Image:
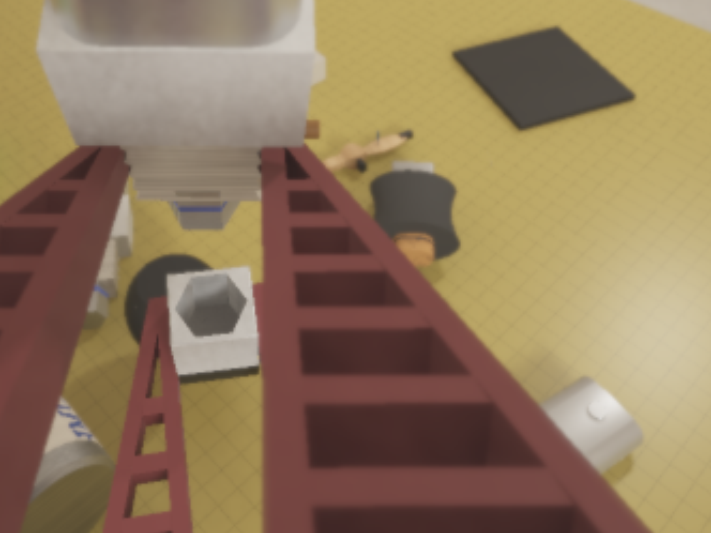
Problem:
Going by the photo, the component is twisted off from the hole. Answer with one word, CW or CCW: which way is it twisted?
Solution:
CW
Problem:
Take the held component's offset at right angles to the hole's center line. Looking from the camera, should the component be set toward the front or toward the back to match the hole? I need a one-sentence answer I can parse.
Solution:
It should be set toward the front.
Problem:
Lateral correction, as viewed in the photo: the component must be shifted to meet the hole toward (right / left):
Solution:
Left
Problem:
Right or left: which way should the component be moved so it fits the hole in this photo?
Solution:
left
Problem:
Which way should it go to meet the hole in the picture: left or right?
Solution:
Left
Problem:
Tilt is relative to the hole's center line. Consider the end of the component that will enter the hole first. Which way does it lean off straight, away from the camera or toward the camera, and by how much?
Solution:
Away from the camera, 9°
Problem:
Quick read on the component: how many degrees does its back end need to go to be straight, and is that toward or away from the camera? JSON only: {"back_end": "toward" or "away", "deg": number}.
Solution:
{"back_end": "away", "deg": 9}
